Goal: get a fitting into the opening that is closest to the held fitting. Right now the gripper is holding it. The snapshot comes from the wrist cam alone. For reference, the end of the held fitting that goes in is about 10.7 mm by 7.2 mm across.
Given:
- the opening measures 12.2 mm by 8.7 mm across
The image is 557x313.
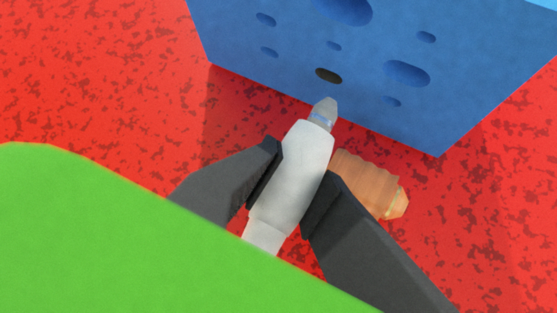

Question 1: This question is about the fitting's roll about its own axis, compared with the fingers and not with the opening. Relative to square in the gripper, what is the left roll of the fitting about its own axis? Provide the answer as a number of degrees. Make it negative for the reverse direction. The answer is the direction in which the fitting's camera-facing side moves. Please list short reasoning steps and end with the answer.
Across its tip, its midline runs from x=326, y=97 to x=336, y=103
Square in the fingers, that would run from x=326, y=97 to x=336, y=103
So it's rolled about 0°
Answer: 0
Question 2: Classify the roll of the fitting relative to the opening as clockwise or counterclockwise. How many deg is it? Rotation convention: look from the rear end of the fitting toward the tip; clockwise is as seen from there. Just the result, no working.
clockwise, 21°
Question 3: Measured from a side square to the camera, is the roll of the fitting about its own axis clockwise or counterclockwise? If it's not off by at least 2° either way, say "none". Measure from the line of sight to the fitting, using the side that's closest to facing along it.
clockwise
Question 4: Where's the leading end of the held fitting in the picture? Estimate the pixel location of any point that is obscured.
x=331, y=100
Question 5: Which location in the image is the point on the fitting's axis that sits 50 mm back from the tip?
x=277, y=208
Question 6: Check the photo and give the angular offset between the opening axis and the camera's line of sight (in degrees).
61°
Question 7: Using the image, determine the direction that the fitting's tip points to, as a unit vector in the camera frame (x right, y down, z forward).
[0.44, -0.85, 0.28]
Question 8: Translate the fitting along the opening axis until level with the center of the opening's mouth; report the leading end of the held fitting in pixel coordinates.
x=339, y=84
